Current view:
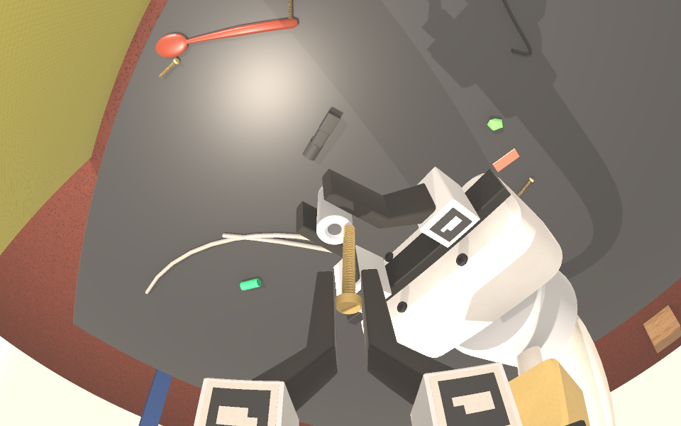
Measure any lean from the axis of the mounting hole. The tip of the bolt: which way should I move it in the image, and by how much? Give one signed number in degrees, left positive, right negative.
3°

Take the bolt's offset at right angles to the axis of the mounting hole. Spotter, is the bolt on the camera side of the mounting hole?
Yes

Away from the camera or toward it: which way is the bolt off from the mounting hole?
toward

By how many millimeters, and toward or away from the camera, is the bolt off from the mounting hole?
1.2 mm toward the camera.

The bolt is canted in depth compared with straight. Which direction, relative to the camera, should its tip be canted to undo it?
Away from the camera

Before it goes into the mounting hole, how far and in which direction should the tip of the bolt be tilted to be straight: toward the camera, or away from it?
9° away from the camera

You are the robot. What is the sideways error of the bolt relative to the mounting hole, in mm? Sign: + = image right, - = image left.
+4.8 mm

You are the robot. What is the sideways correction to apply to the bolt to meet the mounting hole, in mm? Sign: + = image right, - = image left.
-4.8 mm
